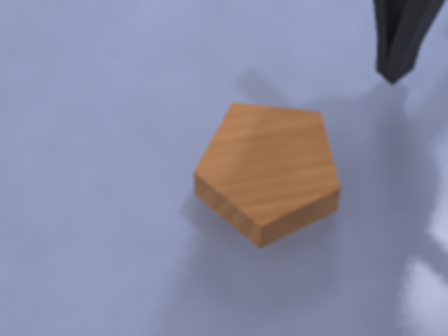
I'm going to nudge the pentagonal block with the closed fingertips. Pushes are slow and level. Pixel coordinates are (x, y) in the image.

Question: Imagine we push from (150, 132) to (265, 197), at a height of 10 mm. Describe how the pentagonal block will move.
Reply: It slides, and turns counterclockwise by about 30° (seen from above).
